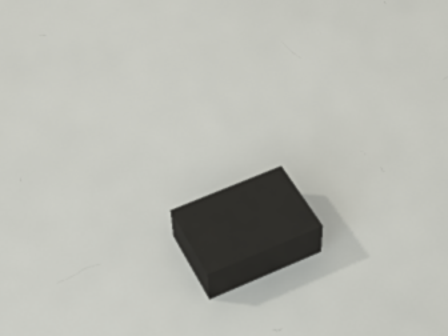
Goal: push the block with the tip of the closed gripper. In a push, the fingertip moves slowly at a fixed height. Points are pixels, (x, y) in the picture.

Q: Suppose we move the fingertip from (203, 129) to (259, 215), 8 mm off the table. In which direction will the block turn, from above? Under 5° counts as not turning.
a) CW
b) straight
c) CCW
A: a
